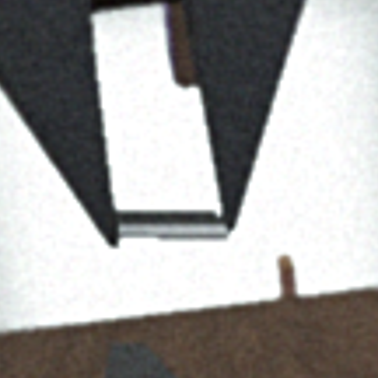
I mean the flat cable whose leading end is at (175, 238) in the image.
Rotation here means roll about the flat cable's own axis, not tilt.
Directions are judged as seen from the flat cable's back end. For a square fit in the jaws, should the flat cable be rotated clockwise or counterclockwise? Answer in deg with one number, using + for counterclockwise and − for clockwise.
-9
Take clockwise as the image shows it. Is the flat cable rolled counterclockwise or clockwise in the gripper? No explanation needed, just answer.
Clockwise
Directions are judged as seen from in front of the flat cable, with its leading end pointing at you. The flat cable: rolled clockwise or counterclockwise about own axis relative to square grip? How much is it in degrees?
9° clockwise
